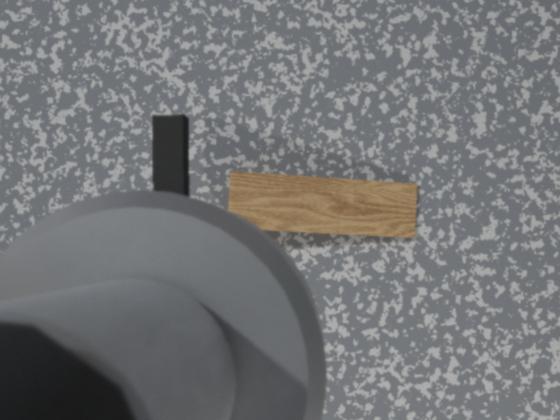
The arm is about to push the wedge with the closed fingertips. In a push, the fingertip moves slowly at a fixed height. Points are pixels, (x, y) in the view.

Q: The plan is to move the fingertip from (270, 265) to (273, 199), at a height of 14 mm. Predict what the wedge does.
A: It slides, and turns clockwise by about 20° (seen from above).

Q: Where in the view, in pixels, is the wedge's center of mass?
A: (300, 204)
